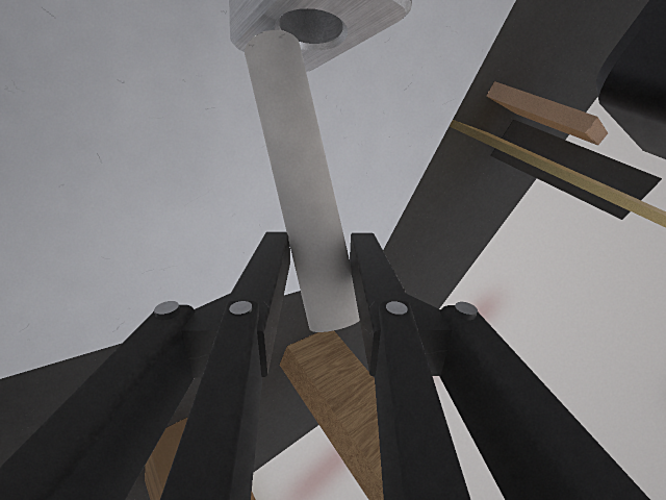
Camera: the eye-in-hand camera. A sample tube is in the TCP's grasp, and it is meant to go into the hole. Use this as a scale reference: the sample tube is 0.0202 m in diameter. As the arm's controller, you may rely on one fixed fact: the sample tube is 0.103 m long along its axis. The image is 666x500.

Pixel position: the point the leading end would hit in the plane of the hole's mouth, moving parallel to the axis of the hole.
(272, 35)
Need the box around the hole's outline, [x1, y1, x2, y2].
[279, 12, 342, 48]
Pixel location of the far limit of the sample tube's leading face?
(274, 63)
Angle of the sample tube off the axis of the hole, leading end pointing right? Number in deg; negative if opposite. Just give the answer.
-13
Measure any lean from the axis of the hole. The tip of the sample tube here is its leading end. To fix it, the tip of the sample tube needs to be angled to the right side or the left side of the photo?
It needs to be angled to the right side.
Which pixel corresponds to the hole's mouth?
(311, 32)
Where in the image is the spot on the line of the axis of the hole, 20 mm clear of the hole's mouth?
(310, 92)
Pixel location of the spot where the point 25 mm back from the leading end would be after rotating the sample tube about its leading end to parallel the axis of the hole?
(272, 120)
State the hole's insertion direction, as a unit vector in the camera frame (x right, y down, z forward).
[0.02, -0.99, -0.15]
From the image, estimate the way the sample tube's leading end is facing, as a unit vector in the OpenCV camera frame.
[-0.23, -0.97, -0.03]
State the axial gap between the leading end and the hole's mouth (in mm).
4
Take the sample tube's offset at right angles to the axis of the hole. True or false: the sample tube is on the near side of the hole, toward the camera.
False
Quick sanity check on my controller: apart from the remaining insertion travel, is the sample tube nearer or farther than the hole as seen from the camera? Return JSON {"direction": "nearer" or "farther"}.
{"direction": "farther"}
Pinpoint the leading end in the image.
(272, 48)
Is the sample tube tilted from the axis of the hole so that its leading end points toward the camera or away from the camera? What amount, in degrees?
9 degrees away
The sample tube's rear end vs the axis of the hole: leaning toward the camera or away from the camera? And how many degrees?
9 degrees toward
